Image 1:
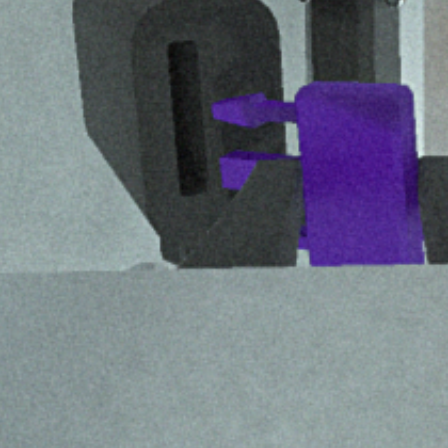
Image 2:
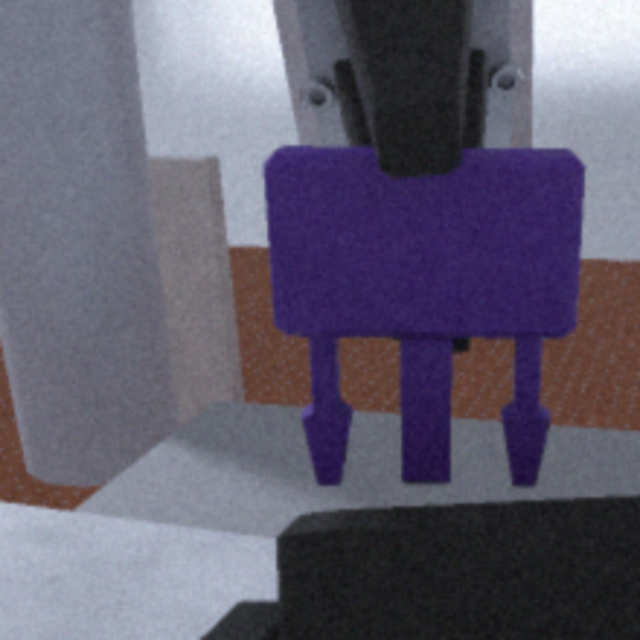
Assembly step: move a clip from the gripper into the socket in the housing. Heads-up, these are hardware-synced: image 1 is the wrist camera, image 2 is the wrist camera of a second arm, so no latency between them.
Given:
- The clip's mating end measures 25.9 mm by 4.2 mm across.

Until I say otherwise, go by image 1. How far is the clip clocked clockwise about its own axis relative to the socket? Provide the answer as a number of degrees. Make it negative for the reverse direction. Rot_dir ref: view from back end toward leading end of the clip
0.0

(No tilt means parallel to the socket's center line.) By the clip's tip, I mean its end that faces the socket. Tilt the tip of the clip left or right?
Right

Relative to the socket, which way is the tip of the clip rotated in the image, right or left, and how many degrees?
Left, 33.1 degrees

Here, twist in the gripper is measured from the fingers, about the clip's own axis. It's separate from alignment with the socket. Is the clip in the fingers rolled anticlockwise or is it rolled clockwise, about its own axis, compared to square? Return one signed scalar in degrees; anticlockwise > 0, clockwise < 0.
6.0

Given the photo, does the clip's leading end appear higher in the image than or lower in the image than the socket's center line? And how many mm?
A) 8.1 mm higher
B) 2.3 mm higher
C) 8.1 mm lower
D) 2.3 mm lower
C

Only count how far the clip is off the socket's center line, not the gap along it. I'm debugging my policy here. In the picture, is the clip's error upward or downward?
Downward

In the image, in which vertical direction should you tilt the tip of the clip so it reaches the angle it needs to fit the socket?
Up

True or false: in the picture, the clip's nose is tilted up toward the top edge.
False
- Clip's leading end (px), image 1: (227,168)
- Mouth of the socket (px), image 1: (188,119)
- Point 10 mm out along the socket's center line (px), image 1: (206,134)
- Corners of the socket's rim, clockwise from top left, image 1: (166,42), (196,39), (209,191), (180,198)
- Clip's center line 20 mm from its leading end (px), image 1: (329,178)
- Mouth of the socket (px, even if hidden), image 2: (504,517)
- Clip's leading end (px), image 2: (427,477)
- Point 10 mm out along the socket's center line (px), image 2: (500,429)
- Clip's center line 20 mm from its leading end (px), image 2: (426,296)
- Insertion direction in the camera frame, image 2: [0.05, 0.99, -0.15]
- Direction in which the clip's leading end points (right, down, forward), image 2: [-0.01, 0.91, 0.42]
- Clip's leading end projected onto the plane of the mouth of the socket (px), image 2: (428,517)
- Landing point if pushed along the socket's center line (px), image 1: (219,161)
